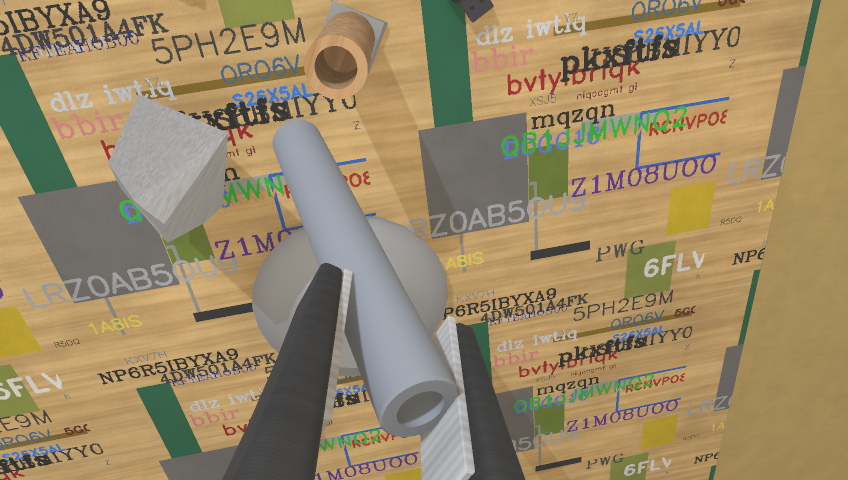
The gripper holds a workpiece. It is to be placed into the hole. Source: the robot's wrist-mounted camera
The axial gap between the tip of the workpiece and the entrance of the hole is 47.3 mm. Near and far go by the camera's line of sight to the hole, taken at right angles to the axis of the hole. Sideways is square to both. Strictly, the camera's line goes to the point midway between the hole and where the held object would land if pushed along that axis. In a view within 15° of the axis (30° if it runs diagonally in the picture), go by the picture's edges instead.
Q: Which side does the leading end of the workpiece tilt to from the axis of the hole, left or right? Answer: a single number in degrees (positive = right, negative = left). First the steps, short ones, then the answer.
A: Leading end at (297, 142)
50 mm back along its center line: (338, 232)
If it were straight, that would be at (263, 212)
The difference has a component of 76.7 px right
At about 4.29 px/mm, that's 76.7 / 4.29 = 17.9 mm
Its back end leans asin(17.9 / 50) = 21° that way, so its leading end points left
So: -21
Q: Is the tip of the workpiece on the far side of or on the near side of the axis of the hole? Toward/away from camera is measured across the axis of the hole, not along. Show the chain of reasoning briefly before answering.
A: Leading end at (297, 142), hole at (335, 68)
Gap along the axis ≈ 47.3 mm
Pushed straight in, it lands at (317, 101)
Its miss has a component of 38.1 px to the far side
Scale that way ≈ 2.64 px/mm
Offset = 38.1 / 2.64 = 14.4 mm
So: Far side
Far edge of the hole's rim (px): (327, 86)
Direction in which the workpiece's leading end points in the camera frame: [-0.36, -0.56, 0.75]
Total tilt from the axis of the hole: 21°
